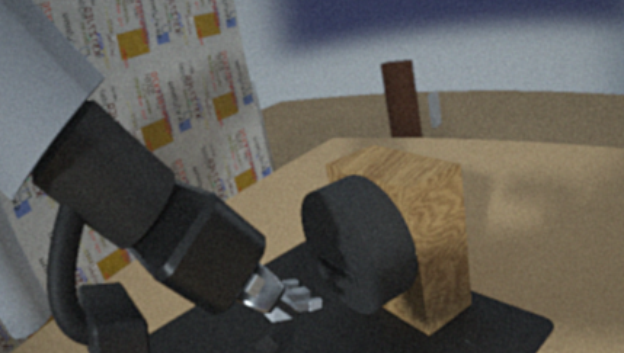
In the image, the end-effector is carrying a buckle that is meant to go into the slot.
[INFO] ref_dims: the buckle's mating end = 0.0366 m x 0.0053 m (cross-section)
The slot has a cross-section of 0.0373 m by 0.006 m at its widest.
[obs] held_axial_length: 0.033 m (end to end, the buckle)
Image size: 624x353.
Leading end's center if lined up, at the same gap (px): (305, 286)

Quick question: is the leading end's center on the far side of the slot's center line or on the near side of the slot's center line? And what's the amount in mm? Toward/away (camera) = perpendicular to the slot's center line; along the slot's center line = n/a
Unclear from this view: probably between 0 mm and 10 mm to the far side. I'd look again from closer, or from another side.

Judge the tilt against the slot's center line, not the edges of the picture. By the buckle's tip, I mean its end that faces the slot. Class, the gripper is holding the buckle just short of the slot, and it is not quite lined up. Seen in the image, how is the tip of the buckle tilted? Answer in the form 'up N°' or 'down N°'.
down 17°

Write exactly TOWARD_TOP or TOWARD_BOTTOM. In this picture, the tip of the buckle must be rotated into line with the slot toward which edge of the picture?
TOWARD_TOP

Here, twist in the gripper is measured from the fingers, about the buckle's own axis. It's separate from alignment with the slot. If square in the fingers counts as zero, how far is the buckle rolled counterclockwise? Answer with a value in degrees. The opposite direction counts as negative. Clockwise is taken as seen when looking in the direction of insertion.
-3
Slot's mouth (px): (335, 269)
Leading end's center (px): (307, 293)
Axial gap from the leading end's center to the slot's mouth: 22 mm

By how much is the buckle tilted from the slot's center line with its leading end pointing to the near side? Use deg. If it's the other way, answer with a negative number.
-12

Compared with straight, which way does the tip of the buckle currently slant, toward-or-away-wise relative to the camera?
Away from the camera
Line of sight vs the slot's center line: 68 deg
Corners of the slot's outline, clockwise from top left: (319, 256), (351, 276), (353, 284), (321, 263)
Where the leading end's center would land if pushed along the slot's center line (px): (337, 276)
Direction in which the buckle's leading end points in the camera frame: [0.74, -0.07, 0.67]
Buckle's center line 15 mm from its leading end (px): (285, 296)
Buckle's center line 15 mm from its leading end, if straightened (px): (287, 304)
